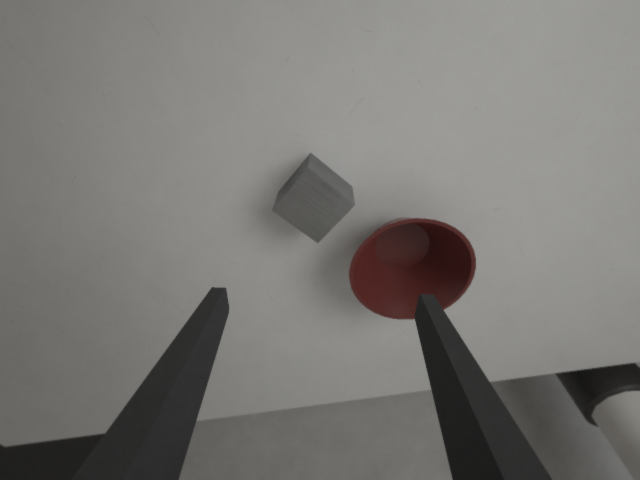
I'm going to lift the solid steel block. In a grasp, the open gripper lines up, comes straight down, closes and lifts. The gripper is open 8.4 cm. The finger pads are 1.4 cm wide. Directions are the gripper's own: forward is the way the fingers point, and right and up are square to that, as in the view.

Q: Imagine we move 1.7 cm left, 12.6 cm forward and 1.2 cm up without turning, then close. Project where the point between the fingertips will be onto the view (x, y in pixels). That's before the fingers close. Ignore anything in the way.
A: (302, 175)

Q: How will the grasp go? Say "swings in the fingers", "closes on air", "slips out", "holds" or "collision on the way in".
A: closes on air
